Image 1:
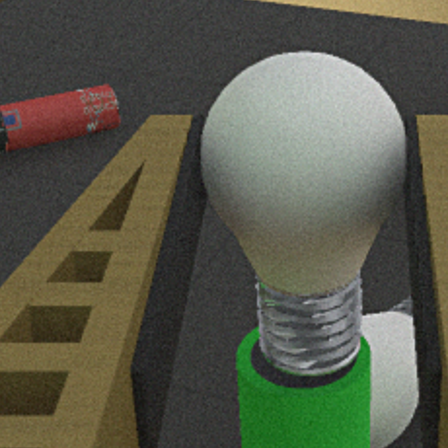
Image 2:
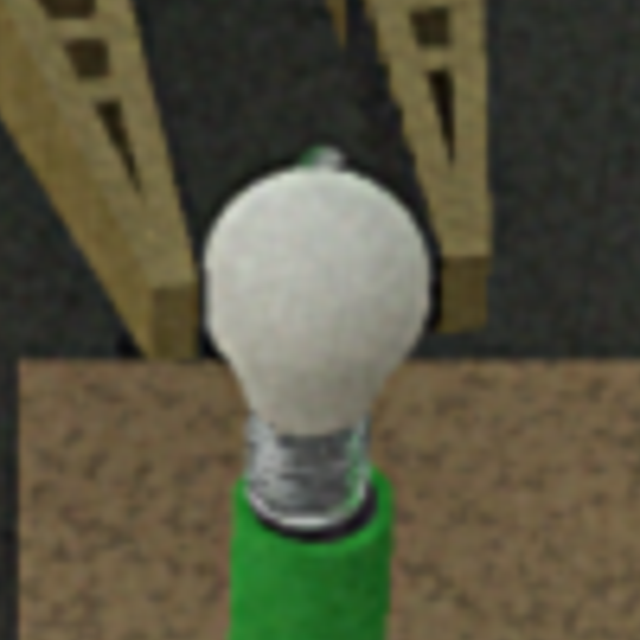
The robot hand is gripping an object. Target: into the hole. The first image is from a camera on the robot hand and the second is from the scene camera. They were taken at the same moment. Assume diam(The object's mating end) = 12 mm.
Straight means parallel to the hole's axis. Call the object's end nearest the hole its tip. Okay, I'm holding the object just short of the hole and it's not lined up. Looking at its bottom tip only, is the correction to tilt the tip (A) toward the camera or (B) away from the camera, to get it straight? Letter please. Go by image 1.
A
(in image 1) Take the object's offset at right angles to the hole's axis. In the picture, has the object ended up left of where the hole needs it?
No
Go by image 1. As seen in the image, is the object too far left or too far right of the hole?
Too far right
